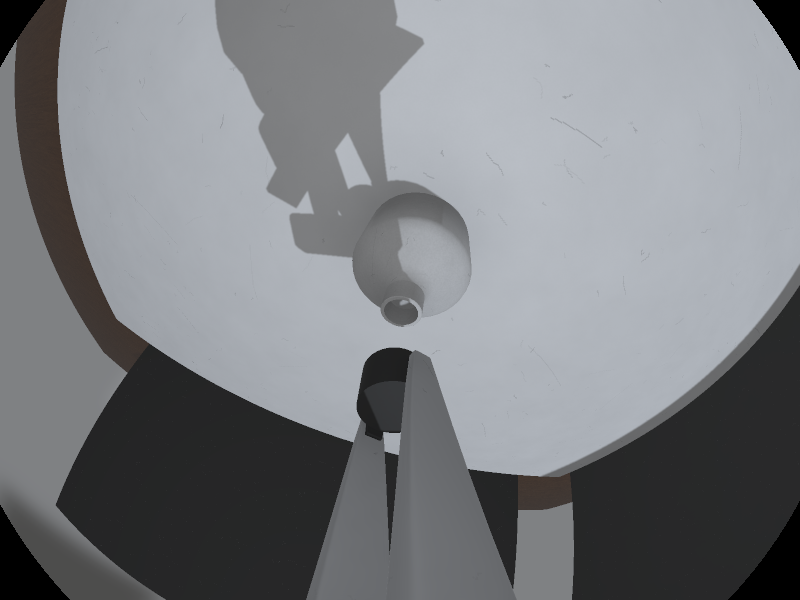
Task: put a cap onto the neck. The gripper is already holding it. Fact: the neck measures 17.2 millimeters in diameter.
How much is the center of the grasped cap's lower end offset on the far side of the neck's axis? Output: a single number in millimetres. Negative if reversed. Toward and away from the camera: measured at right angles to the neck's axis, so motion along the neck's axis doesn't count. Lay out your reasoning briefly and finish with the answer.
Leading end at (394, 373), neck at (401, 312)
Gap along the axis ≈ 27.2 mm
Pushed straight on, it lands at (406, 319)
Its miss has a component of 5.7 px farther from the camera
Scale that way ≈ 1.73 px/mm
Offset = 5.7 / 1.73 = 3.3 mm
Answer: 3.3
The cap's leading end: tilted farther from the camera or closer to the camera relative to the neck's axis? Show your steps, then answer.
Leading end at (394, 373)
10 mm back along its center line: (394, 392)
If it were straight, that would be at (389, 397)
The difference has a component of 4.9 px closer to the camera
At about 1.48 px/mm, that's 4.9 / 1.48 = 3.3 mm
Its rear end leans asin(3.3 / 10) = 19° that way, so its leading end points farther from the camera
Answer: farther
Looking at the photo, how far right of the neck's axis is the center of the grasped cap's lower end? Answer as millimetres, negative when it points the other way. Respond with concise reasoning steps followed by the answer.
Leading end at (394, 373), neck at (401, 312)
Gap along the axis ≈ 27.2 mm
Pushed straight on, it lands at (406, 319)
Its miss has a component of 6.5 px right
Scale that way ≈ 2.44 px/mm
Offset = 6.5 / 2.44 = 2.7 mm
Answer: 2.7
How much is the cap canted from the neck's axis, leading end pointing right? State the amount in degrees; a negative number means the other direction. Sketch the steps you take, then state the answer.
Leading end at (394, 373)
10 mm back along its center line: (394, 392)
If it were straight, that would be at (389, 397)
The difference has a component of 3.3 px right
At about 3.1 px/mm, that's 3.3 / 3.1 = 1.1 mm
Its rear end leans asin(1.1 / 10) = 6° that way, so its leading end points left
Answer: -6
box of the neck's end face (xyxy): [380, 296, 422, 327]
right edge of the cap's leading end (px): (425, 378)
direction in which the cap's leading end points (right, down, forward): [0.00, -0.34, 0.94]
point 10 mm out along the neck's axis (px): (396, 330)
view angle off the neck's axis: 44°
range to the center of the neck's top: 11.5 cm
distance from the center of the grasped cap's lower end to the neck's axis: 4.2 mm
